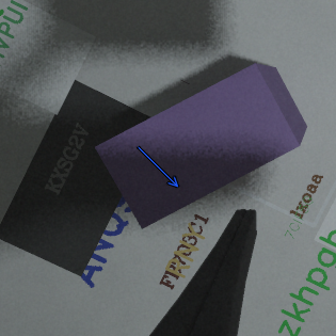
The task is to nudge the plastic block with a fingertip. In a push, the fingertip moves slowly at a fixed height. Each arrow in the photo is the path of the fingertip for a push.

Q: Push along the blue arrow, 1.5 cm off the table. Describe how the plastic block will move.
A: It slides, and turns counterclockwise by about 10° (seen from above).
